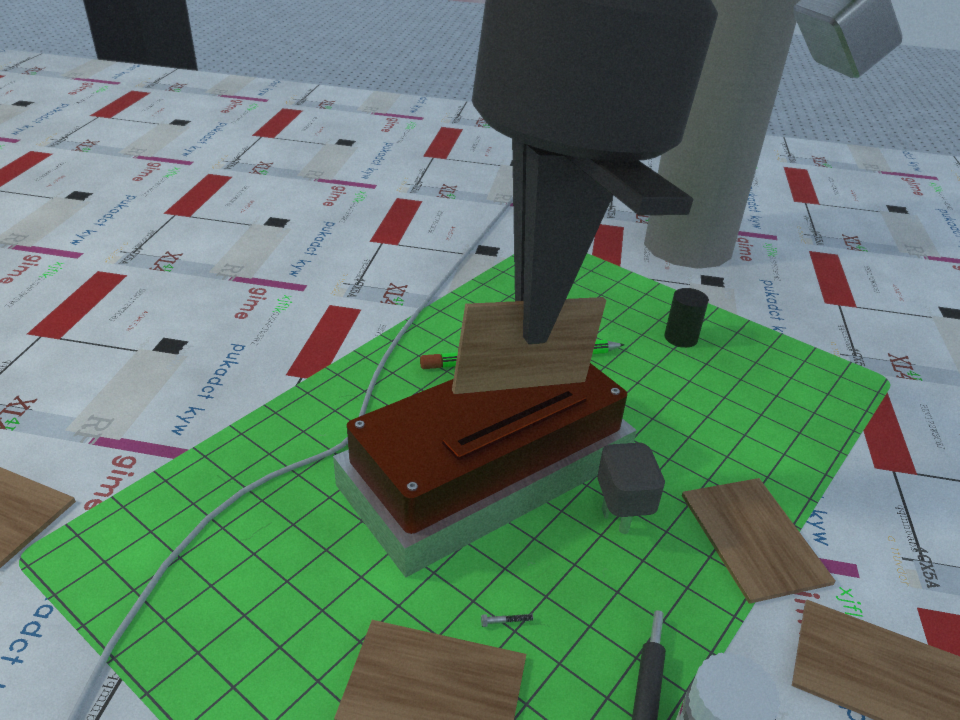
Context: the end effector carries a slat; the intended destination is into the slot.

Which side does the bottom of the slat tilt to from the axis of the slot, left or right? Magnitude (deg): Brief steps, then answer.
Bottom at [520, 386]
20 mm back along its center line: [528, 348]
If it were straight, that would be at [524, 350]
The difference has a component of 4.2 px right
At about 2.3 px/mm, that's 4.2 / 2.3 = 1.8 mm
Its back end leans asin(1.8 / 20) = 5° that way, so its bottom points left
Answer: 5° left
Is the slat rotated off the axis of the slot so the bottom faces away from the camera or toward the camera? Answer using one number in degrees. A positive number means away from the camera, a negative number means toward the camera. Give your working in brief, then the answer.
Bottom at [520, 386]
20 mm back along its center line: [528, 348]
If it were straight, that would be at [524, 350]
The difference has a component of 2.7 px away from the camera
At about 1.36 px/mm, that's 2.7 / 1.36 = 2.0 mm
Its back end leans asin(2.0 / 20) = 6° that way, so its bottom points toward the camera
Answer: -6
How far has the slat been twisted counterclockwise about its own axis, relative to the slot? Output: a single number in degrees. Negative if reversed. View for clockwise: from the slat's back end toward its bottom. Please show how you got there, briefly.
Across its bottom, its midline runs from [452, 392] to [583, 380]
Matched to the slot, that would run from [461, 403] to [573, 370]
So it's rolled about 15° clockwise
Answer: -15
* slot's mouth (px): [517, 416]
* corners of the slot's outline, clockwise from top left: [457, 440], [568, 390], [573, 394], [461, 445]
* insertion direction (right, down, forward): [-0.05, 0.79, 0.61]
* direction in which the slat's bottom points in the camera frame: [-0.15, 0.83, 0.53]
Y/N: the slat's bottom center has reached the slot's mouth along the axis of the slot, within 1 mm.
no
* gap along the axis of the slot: 18.3 mm
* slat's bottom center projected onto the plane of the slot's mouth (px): [517, 416]
